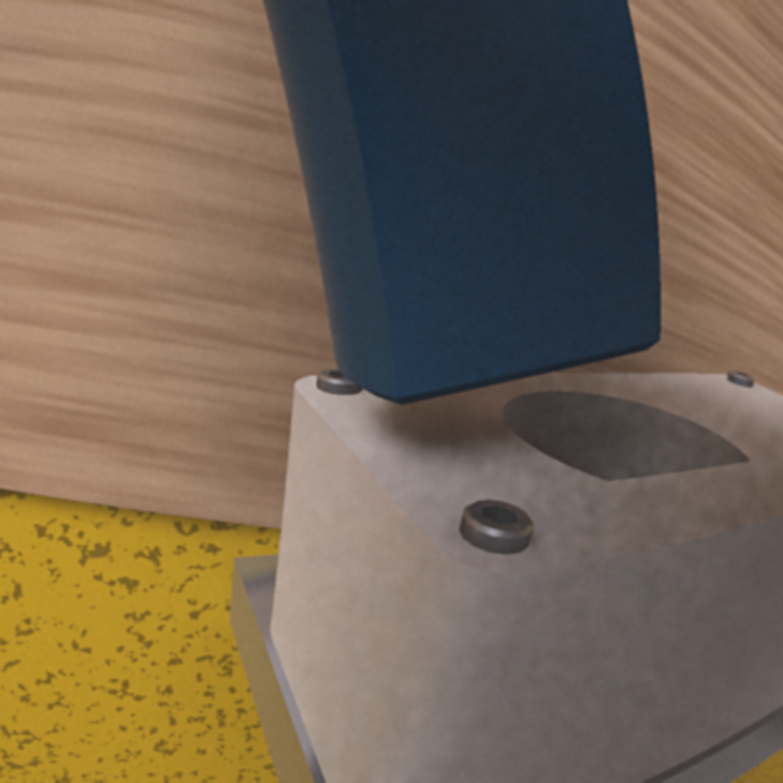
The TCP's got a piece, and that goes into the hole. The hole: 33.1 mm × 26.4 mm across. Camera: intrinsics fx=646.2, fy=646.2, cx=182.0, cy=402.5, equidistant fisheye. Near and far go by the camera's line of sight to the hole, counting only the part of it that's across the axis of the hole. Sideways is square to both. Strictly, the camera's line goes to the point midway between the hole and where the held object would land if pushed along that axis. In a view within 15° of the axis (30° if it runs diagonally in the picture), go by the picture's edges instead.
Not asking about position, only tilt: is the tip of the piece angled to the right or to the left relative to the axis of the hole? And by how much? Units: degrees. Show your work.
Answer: Tip at (498, 349)
30 mm back along its center line: (450, 20)
If it were straight, that would be at (520, 27)
The difference has a component of 59.6 px to the left
At about 10.96 px/mm, that's 59.6 / 10.96 = 5.4 mm
Its rear end leans asin(5.4 / 30) = 10° that way, so its tip points to the right
Answer: 10° right

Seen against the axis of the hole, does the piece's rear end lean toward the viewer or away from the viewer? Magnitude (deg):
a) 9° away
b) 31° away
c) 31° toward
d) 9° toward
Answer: d

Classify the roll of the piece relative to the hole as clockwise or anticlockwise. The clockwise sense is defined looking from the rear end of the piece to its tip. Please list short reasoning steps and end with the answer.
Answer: Across its tip, its midline runs from (353, 379) to (619, 324)
Matched to the hole, that would run from (361, 386) to (606, 318)
So it's rolled about 9° clockwise
Answer: Clockwise

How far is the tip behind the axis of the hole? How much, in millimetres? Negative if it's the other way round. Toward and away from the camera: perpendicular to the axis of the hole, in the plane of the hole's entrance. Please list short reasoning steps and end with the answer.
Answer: Tip at (498, 349), hole at (632, 436)
Gap along the axis ≈ 10.3 mm
Pushed straight in, it lands at (480, 451)
Its miss has a component of 50.4 px toward the viewer
Scale that way ≈ 2.99 px/mm
Offset = 50.4 / 2.99 = 16.9 mm
Answer: -16.9

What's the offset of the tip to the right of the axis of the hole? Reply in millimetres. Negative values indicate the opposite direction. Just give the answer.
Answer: -16.2

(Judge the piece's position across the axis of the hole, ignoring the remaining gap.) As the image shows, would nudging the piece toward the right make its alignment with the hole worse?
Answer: No
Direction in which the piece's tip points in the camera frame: [0.22, 0.91, 0.34]
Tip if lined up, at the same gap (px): (650, 350)
